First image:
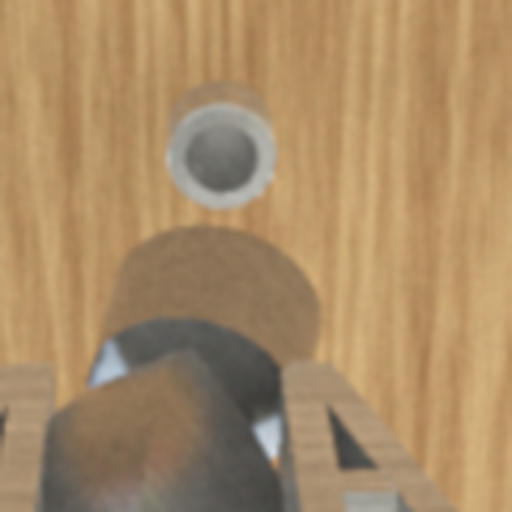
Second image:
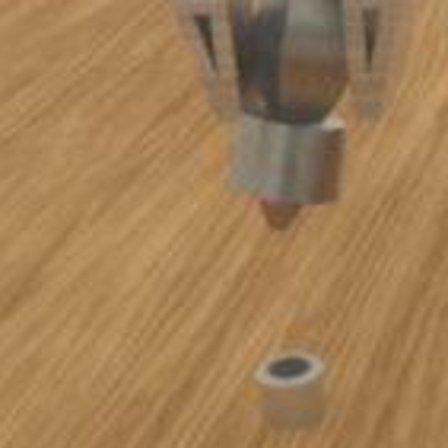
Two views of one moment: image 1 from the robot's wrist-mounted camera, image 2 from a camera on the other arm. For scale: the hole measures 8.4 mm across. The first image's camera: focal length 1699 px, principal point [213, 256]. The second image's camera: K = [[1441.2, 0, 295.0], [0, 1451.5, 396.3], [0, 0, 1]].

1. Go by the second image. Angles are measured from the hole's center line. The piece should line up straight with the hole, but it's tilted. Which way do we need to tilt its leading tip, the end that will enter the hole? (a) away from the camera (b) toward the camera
a
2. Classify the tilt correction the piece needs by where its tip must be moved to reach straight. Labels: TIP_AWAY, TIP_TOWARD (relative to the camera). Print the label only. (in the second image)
TIP_AWAY
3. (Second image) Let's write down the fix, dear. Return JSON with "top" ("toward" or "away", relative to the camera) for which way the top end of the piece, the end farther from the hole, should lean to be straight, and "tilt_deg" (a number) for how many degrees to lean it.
{"top": "toward", "tilt_deg": 9}
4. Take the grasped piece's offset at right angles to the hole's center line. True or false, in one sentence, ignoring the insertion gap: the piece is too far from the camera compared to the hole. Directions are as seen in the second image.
True, it is too far from the camera.
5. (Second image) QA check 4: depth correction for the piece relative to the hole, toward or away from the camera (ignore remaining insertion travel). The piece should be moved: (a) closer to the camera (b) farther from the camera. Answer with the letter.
a
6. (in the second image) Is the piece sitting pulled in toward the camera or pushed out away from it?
Pushed out away from the camera, 2.1 mm.
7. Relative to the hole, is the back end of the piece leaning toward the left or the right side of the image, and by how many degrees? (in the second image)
Toward the right side, 15 degrees
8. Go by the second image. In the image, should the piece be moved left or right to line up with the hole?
Left
